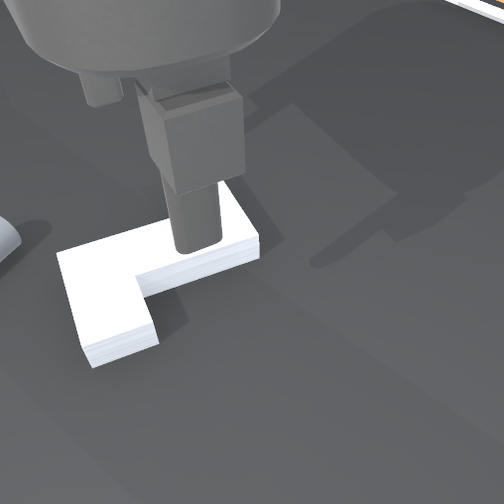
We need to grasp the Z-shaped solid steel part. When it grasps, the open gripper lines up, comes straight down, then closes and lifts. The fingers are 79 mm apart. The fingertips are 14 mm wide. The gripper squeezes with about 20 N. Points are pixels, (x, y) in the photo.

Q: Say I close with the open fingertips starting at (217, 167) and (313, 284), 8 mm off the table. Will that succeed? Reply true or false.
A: false
